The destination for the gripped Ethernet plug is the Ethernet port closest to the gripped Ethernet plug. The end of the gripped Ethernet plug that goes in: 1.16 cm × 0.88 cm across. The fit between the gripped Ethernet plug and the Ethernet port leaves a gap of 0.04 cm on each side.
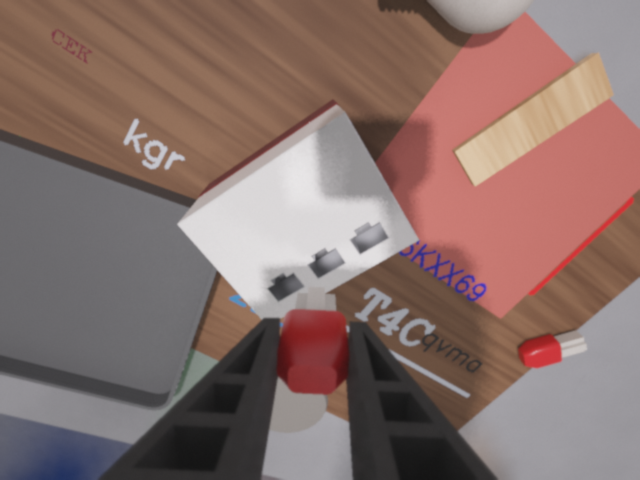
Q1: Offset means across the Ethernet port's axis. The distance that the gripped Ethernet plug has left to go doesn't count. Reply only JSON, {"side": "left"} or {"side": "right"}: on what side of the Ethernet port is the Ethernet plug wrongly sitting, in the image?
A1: {"side": "left"}
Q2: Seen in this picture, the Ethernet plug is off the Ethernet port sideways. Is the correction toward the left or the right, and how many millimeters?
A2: Toward the right, 5.0 mm
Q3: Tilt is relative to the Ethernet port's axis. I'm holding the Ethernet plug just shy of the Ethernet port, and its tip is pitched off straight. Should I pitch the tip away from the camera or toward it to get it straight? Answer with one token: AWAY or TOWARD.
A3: TOWARD
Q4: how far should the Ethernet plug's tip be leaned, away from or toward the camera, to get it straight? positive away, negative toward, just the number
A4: -8°
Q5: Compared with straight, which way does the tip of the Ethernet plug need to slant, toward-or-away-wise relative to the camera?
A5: Toward the camera
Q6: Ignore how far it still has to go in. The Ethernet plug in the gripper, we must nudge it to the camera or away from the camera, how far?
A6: Away from the camera, 1.9 mm.
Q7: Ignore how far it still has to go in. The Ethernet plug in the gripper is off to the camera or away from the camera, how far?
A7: To the camera, 1.9 mm.
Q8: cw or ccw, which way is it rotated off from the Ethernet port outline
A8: cw
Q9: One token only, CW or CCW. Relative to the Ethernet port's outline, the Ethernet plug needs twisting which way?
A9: CCW
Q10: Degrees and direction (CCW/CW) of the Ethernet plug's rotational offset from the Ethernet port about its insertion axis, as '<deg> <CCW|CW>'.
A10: 35 CW
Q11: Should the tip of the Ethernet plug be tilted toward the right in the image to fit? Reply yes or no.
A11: no
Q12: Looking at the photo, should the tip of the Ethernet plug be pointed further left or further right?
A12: It should be pointed further left.
